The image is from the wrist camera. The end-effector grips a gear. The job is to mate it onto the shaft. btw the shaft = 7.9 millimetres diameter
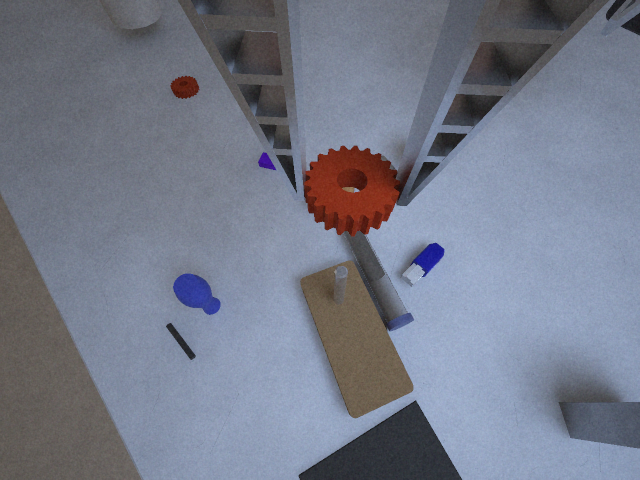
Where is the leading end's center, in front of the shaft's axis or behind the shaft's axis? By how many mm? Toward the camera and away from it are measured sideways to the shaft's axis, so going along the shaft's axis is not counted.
In front, 4.2 mm
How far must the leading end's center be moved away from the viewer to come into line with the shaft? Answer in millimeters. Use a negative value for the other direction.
4.2
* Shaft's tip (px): (341, 271)
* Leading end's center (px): (349, 197)
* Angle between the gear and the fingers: 0 degrees
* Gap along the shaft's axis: 78.7 mm
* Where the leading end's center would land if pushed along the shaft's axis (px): (341, 278)
